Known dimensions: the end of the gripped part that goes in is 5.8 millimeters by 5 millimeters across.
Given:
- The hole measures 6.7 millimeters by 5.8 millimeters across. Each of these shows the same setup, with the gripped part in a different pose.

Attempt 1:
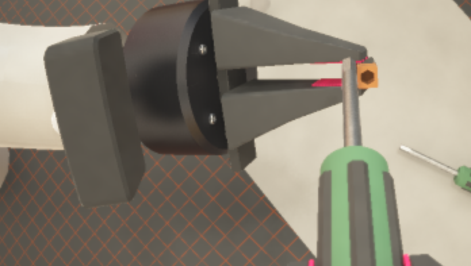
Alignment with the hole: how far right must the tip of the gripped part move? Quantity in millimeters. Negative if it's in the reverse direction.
8

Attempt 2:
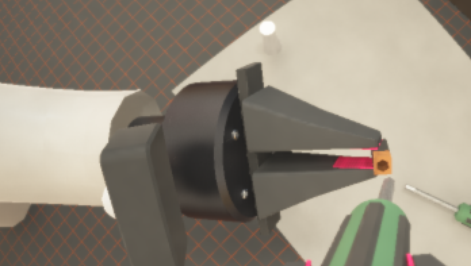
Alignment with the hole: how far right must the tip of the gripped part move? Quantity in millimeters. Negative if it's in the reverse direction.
-1

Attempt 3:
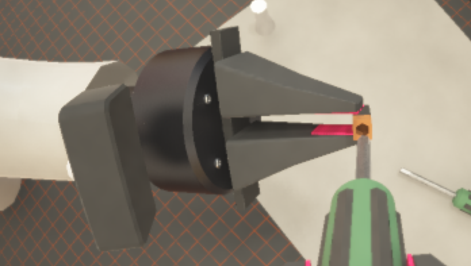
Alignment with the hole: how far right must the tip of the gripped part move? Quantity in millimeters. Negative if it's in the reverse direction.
0

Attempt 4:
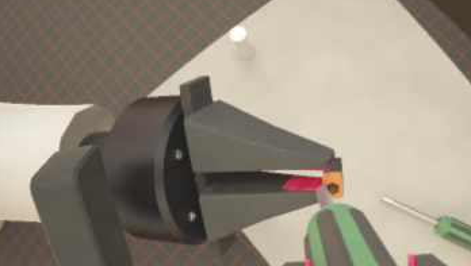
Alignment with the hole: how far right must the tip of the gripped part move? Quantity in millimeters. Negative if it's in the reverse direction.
5

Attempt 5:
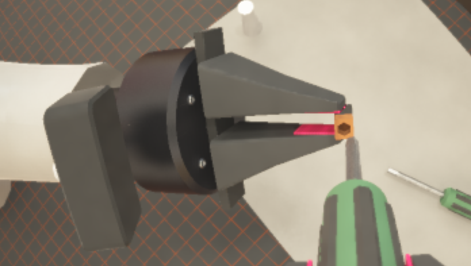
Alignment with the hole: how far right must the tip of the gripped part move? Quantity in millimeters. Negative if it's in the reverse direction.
-3

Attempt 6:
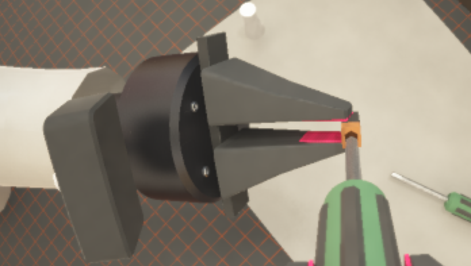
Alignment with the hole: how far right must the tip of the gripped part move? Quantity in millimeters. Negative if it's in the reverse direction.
0

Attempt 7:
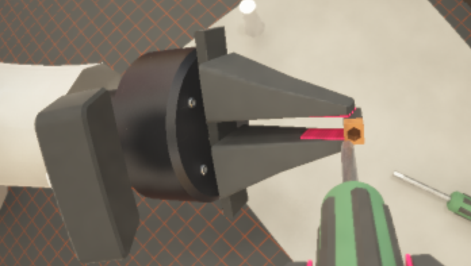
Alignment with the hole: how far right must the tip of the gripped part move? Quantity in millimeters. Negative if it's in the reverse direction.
3

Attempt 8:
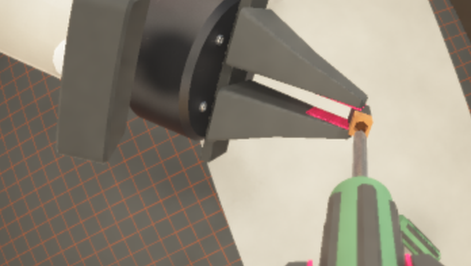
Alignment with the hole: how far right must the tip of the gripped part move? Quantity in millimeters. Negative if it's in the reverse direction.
1
